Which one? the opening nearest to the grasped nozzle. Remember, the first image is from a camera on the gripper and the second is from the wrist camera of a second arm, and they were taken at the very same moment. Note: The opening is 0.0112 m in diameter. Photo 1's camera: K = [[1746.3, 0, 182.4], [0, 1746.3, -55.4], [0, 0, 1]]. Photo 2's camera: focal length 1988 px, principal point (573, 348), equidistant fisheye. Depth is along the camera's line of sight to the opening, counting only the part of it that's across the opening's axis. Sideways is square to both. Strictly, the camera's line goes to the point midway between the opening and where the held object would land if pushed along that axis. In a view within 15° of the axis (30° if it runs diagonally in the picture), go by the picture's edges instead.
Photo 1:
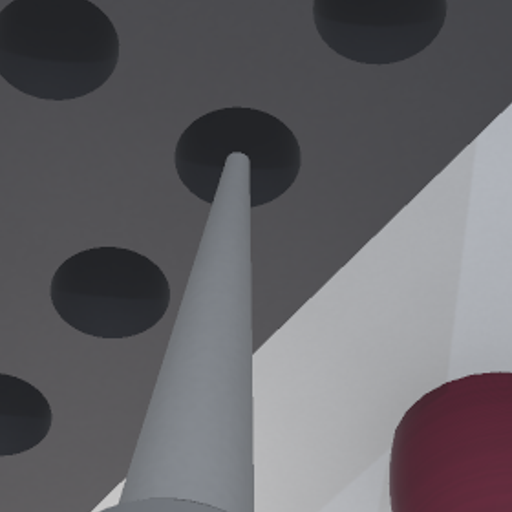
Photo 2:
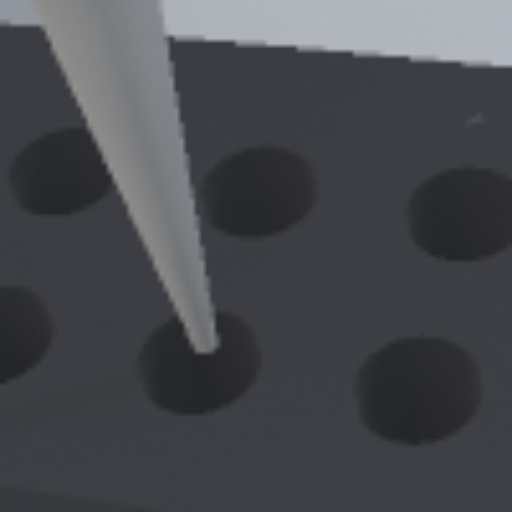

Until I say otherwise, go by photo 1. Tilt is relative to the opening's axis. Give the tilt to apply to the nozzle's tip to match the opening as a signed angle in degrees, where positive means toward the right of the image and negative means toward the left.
-5°
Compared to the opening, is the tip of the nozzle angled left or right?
Right.
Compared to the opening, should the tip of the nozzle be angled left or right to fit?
Left.
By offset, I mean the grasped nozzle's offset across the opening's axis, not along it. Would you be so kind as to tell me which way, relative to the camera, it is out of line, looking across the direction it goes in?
Toward the camera
